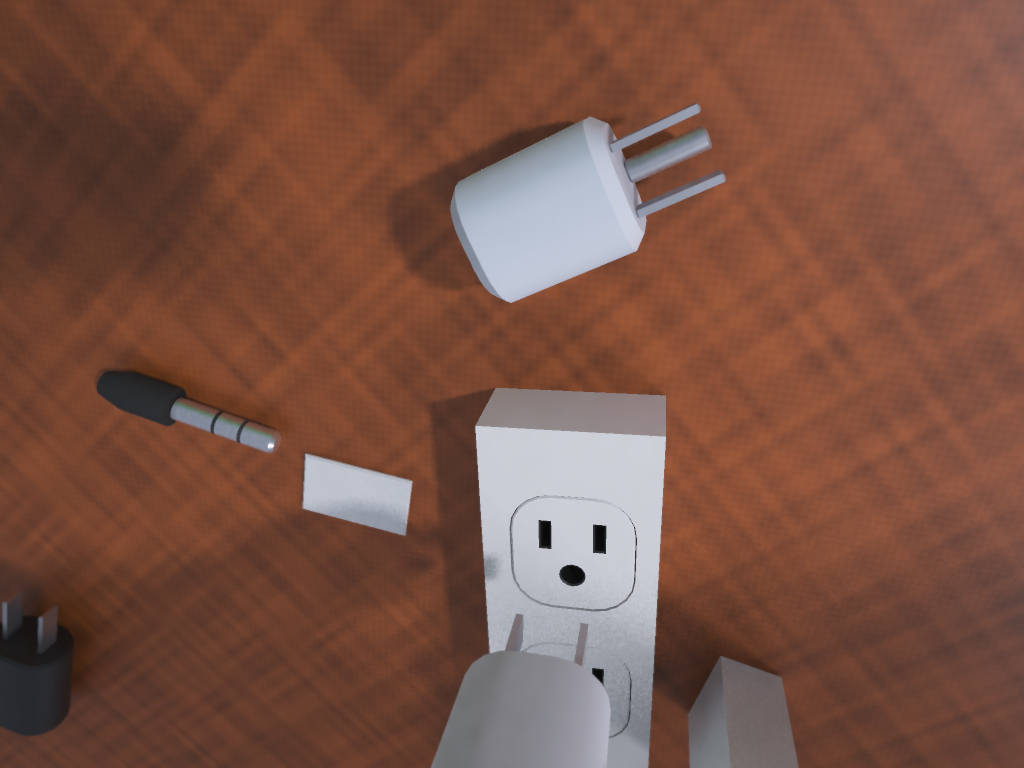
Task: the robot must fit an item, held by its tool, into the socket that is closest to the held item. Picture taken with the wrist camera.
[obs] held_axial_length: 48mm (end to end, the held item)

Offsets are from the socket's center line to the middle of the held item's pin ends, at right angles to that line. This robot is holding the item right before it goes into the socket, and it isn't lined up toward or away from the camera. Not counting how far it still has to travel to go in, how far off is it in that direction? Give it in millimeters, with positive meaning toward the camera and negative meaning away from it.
-1.6 mm
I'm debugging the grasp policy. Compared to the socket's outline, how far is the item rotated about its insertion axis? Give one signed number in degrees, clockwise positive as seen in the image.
2.4°
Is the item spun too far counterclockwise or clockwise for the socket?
Clockwise
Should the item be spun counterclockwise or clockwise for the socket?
Counterclockwise
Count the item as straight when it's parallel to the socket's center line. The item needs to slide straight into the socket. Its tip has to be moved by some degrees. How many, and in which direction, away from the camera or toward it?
3.5 degrees, toward the camera.
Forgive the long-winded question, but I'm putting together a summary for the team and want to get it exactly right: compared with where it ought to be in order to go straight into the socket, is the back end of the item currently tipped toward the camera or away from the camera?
Toward
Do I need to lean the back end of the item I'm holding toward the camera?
No.
